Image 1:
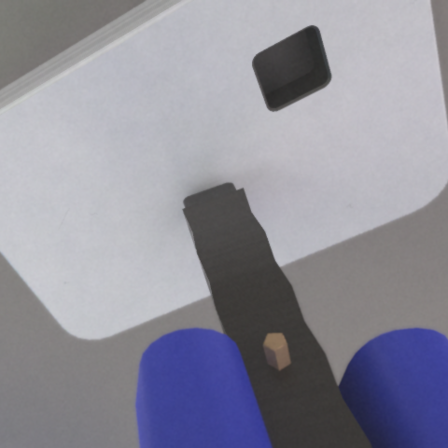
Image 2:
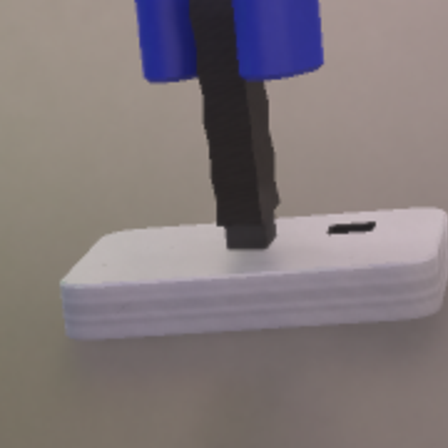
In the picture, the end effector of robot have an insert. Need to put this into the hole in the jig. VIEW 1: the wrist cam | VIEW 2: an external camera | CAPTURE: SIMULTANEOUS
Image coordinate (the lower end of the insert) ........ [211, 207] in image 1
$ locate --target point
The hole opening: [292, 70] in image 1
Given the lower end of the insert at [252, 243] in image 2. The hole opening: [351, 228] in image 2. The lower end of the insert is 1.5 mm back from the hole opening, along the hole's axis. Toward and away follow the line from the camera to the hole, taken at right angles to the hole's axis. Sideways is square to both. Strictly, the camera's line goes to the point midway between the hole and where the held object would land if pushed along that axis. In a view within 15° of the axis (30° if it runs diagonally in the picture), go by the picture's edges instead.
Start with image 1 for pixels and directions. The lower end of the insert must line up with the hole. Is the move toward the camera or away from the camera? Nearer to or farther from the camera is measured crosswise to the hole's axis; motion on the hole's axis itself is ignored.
Toward
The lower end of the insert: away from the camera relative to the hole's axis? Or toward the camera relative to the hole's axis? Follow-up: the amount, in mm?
12 mm away
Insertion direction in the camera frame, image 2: [0.12, 0.95, 0.29]
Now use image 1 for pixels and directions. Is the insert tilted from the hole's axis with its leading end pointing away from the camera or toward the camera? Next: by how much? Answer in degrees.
6 deg toward
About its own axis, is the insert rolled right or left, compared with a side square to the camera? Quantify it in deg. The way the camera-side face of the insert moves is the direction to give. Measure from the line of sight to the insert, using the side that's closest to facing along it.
5 deg right
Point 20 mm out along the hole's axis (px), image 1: [346, 123]
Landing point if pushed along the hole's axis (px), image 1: [210, 203]
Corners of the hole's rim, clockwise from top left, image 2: [331, 225], [375, 221], [371, 231], [327, 234]
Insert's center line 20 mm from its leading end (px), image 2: [240, 149]
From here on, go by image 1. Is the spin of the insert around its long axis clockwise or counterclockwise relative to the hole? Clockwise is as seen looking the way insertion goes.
Clockwise
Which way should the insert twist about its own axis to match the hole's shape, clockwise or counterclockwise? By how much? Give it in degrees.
8 deg counterclockwise
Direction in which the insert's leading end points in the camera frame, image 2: [0.14, 0.91, 0.39]
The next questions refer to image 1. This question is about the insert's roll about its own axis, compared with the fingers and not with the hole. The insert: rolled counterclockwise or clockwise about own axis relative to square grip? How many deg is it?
22 deg counterclockwise
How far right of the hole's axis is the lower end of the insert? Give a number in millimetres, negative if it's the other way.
-21
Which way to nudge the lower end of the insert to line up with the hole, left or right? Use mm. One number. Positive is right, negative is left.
21
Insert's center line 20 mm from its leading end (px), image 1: [245, 289]
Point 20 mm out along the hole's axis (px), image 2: [343, 133]
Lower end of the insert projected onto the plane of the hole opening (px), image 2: [253, 250]
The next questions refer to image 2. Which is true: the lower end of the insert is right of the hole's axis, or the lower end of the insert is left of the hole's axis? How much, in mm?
21 mm left
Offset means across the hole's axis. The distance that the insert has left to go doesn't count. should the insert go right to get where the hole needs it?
yes
